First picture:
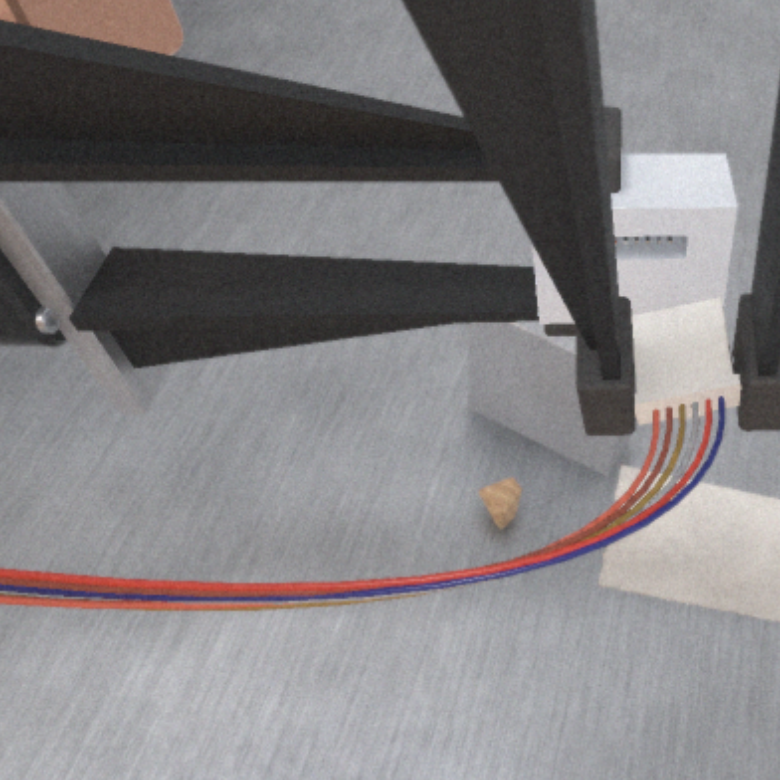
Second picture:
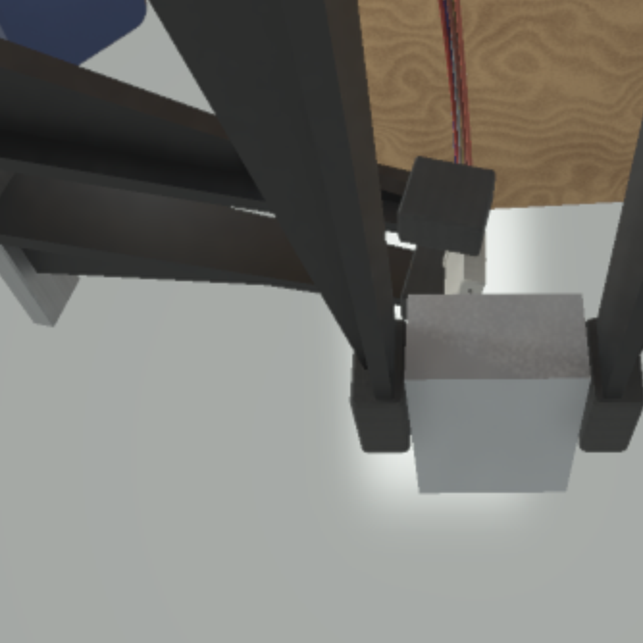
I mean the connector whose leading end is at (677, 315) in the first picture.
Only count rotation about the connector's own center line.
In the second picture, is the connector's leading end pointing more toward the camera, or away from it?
Toward
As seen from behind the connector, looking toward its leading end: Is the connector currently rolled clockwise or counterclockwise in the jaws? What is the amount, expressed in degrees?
12° counterclockwise
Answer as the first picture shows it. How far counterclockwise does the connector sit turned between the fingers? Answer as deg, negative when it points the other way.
12
